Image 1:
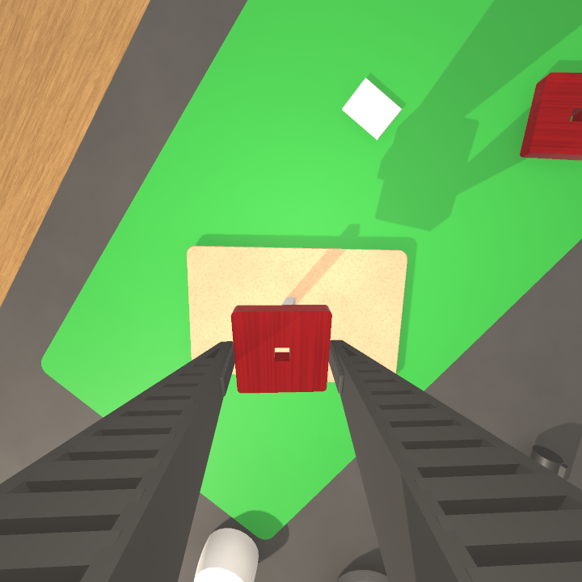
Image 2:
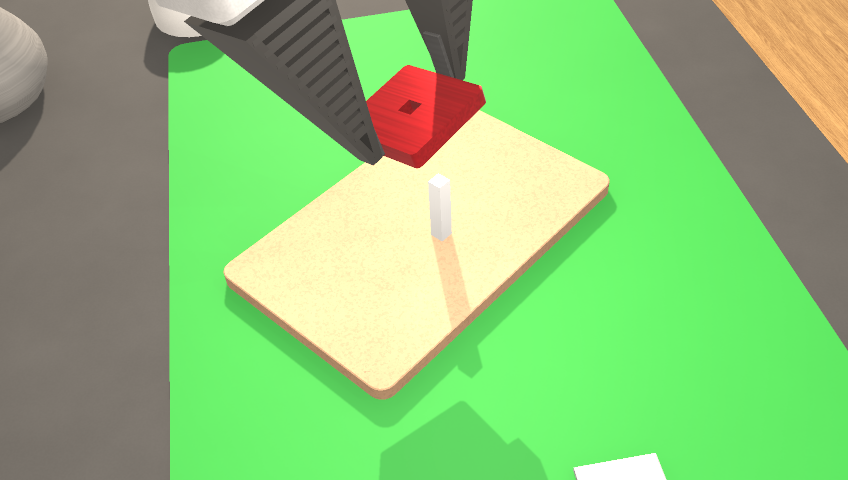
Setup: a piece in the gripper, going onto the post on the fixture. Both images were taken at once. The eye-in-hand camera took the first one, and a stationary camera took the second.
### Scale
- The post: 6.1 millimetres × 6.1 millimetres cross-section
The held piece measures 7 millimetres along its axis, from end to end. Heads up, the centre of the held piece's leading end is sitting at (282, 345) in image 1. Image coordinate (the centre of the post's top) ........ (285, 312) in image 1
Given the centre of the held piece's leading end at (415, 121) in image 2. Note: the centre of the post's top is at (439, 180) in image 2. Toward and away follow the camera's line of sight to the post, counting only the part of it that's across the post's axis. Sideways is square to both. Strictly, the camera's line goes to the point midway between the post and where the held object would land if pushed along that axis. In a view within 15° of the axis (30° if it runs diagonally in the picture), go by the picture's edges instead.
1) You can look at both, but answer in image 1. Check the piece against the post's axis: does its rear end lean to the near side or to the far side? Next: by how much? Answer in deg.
6.8° to the far side
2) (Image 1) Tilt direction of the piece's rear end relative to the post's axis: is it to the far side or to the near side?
Far side
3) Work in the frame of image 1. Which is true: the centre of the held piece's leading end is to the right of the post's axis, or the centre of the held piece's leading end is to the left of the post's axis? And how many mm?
5 mm right
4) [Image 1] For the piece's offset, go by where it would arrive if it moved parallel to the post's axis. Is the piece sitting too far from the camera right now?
Yes
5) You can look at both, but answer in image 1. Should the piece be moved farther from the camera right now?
No
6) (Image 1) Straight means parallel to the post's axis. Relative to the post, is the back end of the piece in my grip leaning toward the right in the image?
Yes
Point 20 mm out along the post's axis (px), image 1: (279, 322)
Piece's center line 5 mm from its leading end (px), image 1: (282, 352)
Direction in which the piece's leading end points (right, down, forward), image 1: [-0.04, -0.34, 0.94]
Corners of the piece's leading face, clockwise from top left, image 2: (343, 140), (411, 78), (488, 101), (419, 170)
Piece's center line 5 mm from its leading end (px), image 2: (411, 111)
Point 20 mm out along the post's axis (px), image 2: (437, 141)
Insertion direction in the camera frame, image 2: [0.04, 0.69, 0.73]
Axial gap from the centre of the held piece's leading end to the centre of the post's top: 27 mm
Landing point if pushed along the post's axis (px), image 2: (418, 174)
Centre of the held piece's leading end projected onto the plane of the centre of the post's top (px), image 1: (288, 327)
